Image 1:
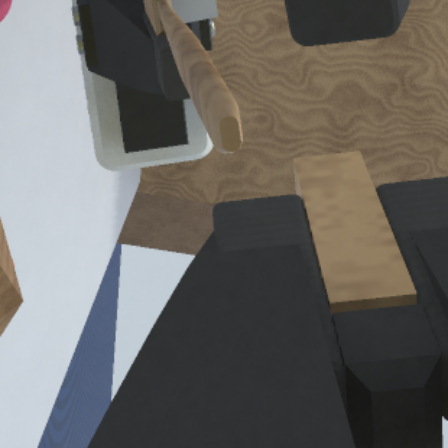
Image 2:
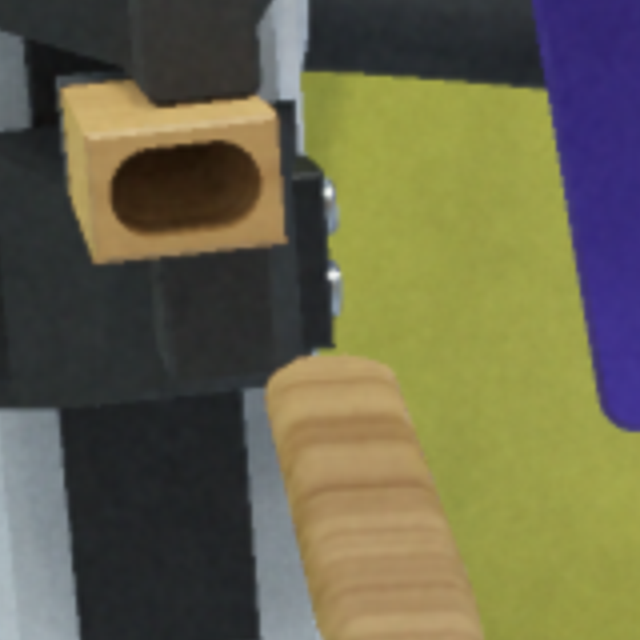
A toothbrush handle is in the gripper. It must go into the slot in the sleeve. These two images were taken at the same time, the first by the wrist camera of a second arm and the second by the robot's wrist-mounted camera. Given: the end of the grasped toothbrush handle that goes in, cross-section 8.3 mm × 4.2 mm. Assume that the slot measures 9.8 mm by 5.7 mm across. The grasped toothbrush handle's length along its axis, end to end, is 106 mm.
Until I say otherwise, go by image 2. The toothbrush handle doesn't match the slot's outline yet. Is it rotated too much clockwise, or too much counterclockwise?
It's rotated too much clockwise.
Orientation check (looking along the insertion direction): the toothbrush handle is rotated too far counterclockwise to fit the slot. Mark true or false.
False
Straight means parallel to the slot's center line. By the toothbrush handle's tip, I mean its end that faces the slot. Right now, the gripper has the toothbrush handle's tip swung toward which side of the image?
Right
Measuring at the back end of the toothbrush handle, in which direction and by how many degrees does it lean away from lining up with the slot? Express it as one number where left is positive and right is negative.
+1.6°
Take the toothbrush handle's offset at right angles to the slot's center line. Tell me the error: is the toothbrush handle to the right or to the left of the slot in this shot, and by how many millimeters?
To the right, 8.6 millimeters
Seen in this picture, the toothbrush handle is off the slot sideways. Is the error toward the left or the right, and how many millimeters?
Toward the right, 8.6 mm
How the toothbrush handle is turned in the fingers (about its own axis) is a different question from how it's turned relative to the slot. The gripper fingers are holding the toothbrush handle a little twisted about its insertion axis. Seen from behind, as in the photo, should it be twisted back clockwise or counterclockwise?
Counterclockwise
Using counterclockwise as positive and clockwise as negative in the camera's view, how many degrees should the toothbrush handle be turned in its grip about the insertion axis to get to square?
+3.3°
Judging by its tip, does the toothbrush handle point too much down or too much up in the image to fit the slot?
up
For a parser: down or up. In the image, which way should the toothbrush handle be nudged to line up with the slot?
up
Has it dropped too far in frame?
Yes
